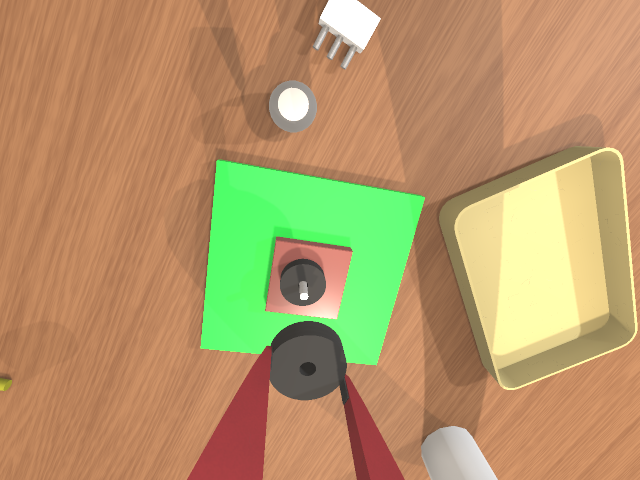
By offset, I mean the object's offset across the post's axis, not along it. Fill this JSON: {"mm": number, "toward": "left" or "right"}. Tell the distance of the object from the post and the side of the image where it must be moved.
{"mm": 1, "toward": "right"}

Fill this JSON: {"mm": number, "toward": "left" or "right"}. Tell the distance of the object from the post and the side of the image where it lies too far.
{"mm": 1, "toward": "left"}

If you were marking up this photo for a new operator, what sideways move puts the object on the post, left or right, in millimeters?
Right, 1 mm

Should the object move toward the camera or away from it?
away
